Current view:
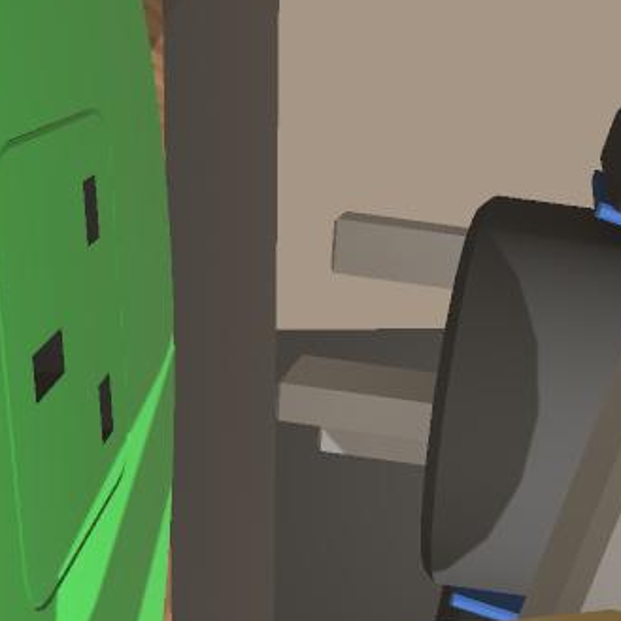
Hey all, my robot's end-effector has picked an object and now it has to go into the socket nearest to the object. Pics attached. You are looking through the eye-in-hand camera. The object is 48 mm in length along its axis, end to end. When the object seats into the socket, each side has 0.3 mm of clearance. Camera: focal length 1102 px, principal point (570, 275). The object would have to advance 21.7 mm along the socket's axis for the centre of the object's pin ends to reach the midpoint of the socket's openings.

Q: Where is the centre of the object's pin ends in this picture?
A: (306, 360)

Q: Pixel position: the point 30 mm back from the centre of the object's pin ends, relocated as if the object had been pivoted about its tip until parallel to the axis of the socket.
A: (581, 357)

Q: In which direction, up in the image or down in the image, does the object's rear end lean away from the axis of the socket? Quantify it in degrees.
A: Down, 8°

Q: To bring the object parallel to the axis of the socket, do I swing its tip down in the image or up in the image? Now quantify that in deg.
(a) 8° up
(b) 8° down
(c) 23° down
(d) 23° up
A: b

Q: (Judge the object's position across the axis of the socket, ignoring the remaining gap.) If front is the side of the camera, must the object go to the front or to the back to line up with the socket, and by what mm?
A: To the front, 7.6 mm.

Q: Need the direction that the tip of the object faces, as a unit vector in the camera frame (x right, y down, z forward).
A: [-0.99, -0.14, 0.01]

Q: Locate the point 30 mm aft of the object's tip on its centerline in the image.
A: (582, 398)

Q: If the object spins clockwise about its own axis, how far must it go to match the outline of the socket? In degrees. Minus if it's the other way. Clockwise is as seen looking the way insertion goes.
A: 2

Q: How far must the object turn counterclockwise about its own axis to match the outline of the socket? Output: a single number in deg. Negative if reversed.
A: -2

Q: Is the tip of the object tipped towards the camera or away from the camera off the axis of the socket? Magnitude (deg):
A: Away, 8°

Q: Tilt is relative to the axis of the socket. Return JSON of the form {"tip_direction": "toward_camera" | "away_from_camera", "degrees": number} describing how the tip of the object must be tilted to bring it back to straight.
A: {"tip_direction": "toward_camera", "degrees": 8}

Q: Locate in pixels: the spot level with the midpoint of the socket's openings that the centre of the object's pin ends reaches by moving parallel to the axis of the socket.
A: (94, 363)

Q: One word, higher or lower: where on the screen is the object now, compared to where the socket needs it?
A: lower

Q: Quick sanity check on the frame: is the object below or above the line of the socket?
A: Below

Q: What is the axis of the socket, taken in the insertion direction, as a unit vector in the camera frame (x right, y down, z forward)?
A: [-0.99, 0.00, -0.15]

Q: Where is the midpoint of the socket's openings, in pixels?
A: (73, 339)

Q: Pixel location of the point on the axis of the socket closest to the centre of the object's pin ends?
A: (299, 337)

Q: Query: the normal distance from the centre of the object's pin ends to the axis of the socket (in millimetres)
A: 8.0 mm
